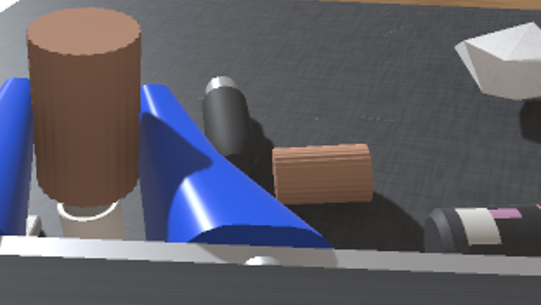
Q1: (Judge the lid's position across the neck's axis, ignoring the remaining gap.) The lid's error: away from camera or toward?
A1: Toward the camera.

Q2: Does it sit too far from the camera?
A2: No.

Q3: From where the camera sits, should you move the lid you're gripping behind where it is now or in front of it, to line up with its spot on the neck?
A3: Behind

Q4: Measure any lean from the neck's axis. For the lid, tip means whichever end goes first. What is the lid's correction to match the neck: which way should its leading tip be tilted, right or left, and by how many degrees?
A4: Right, 7 degrees

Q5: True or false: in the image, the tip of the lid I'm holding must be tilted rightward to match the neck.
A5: True

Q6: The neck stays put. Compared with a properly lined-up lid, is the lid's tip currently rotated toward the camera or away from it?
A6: The tip is rotated 3° away from the camera.

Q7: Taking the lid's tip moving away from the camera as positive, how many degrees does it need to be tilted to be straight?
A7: -3°

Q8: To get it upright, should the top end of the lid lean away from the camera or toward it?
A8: away

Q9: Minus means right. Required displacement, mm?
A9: 0.8 mm

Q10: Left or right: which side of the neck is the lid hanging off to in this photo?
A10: right
